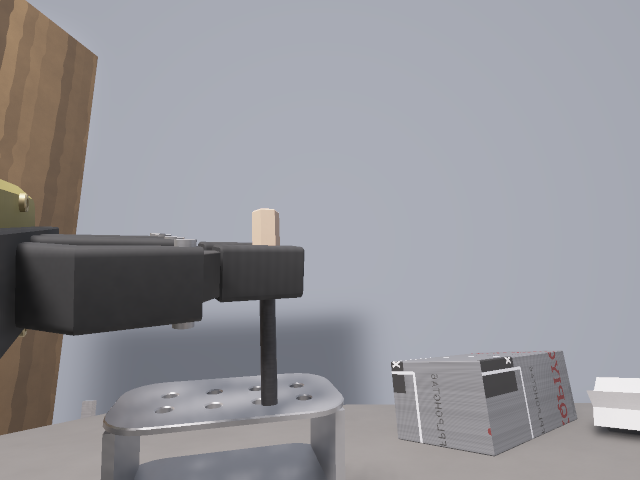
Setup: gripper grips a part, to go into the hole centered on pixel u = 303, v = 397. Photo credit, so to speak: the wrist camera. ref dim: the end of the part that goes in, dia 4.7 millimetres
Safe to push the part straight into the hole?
No. Swing the part's rear end 2° right and 7° toward the camera, pivoting on its leading end. Move the part 10.3 mm right and 13.2 mm away from the camera. Then guide it straight in.
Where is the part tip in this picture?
(269, 403)
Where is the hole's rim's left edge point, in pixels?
(295, 397)
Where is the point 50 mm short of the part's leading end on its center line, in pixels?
(266, 232)
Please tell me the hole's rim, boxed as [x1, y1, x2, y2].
[295, 394, 311, 399]
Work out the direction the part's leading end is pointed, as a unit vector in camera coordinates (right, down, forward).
[0.05, 0.98, -0.18]
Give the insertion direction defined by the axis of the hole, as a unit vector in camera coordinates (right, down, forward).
[0.00, 1.00, -0.07]
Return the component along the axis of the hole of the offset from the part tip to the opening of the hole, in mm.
2.9 mm
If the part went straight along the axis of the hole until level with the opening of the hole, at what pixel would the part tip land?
(269, 414)
